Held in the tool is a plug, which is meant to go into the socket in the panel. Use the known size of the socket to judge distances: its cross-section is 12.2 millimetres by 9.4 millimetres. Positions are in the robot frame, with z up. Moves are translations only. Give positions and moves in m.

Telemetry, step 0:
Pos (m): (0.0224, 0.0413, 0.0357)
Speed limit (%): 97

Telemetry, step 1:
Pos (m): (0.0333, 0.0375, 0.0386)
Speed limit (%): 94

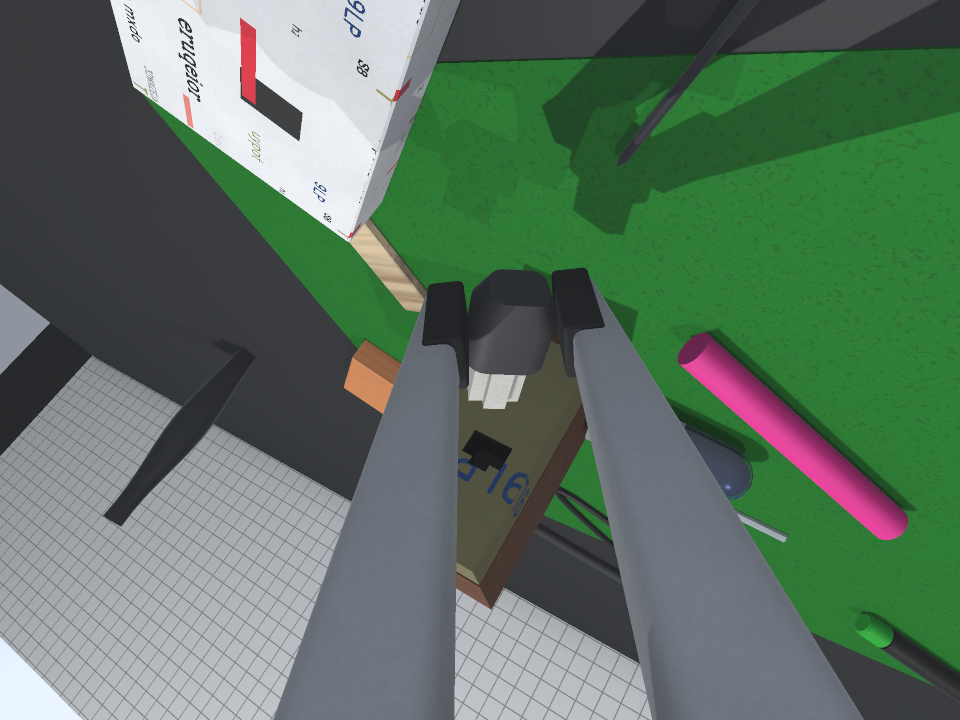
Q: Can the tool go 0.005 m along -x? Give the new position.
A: (0.0283, 0.0375, 0.0386)
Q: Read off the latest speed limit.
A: 94%
